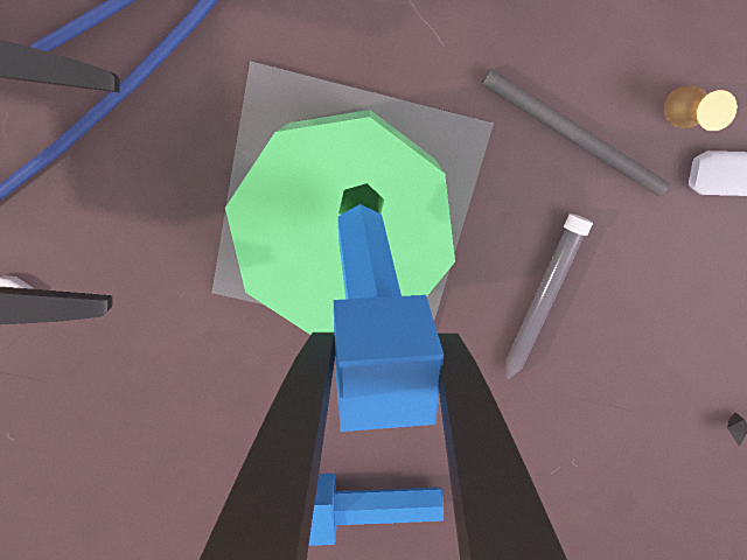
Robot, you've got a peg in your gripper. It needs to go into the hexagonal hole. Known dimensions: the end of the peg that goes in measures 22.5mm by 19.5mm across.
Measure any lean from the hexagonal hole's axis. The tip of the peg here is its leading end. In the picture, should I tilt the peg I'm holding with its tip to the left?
No

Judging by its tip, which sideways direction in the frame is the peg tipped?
Left

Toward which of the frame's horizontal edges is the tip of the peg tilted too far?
Toward the top edge

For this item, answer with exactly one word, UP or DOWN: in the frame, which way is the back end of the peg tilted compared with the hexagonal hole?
DOWN

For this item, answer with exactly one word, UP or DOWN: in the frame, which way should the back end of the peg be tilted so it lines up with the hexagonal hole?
UP

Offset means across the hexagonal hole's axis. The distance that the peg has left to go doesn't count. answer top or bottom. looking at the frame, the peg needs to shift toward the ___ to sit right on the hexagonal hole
top

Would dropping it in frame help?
No

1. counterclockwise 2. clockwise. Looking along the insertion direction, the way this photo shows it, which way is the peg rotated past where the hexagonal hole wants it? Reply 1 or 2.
1

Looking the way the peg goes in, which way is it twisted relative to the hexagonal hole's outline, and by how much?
Counterclockwise, 13.7°

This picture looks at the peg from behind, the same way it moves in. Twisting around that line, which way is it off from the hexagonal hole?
Counterclockwise.
